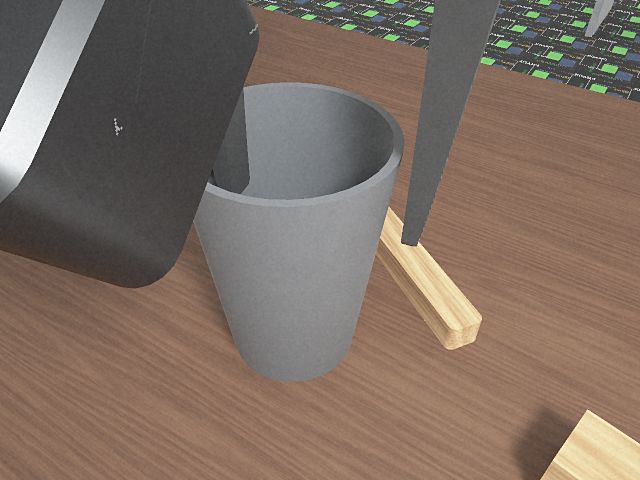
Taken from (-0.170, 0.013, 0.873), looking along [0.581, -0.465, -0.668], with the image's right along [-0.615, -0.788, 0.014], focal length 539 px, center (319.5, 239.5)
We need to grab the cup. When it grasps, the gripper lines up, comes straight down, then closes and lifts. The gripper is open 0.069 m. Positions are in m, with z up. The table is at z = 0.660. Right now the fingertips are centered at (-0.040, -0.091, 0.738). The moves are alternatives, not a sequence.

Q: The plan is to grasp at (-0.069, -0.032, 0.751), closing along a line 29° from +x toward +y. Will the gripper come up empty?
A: Yes

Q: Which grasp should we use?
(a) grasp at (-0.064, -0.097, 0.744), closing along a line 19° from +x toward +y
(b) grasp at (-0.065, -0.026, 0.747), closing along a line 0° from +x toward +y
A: (a)

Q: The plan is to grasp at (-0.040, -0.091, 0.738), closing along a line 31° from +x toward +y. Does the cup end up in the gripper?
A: Yes.

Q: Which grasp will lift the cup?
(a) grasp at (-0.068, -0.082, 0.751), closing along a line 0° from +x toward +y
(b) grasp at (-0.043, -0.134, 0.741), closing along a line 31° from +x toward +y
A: (a)

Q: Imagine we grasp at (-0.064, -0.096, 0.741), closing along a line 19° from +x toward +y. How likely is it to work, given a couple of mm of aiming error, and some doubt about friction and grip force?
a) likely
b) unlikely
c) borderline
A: a

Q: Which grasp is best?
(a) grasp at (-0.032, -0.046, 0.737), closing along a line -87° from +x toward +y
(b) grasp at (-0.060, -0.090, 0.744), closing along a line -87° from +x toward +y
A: (a)
